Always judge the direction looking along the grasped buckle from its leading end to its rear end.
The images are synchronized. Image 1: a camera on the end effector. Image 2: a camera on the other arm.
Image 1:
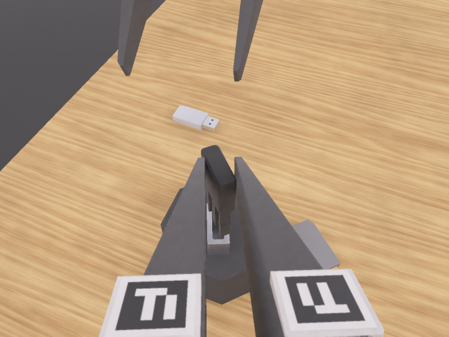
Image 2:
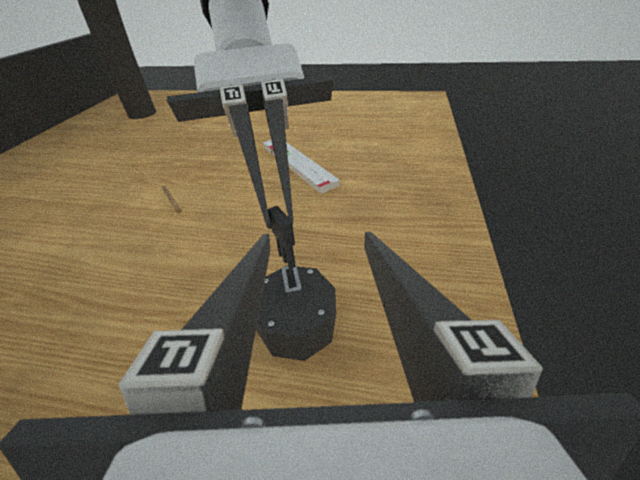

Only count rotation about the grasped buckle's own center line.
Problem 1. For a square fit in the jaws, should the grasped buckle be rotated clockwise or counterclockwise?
Counterclockwise
